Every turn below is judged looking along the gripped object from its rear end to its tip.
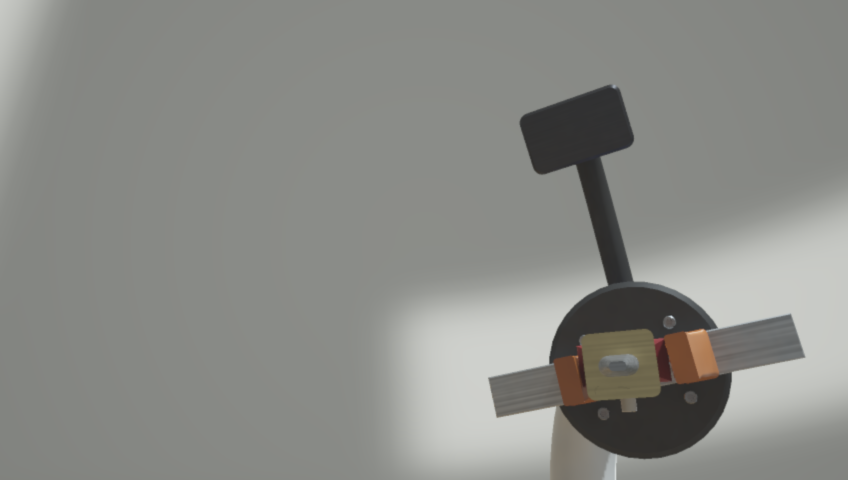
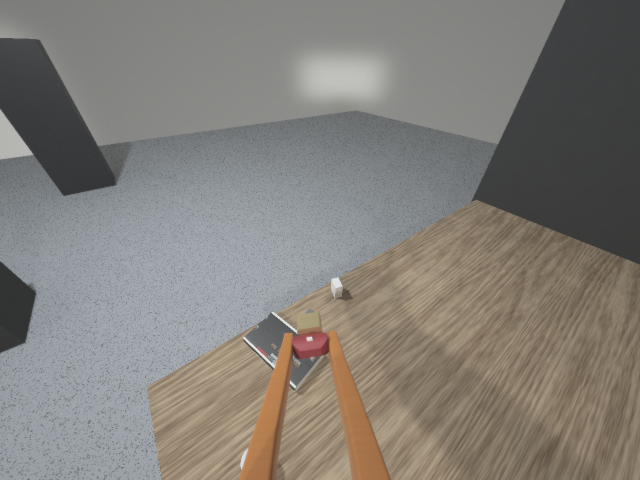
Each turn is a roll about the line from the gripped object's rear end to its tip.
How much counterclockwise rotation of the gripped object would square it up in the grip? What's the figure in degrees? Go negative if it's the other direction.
-7
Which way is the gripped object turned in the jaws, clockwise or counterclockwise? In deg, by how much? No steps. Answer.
counterclockwise, 7°
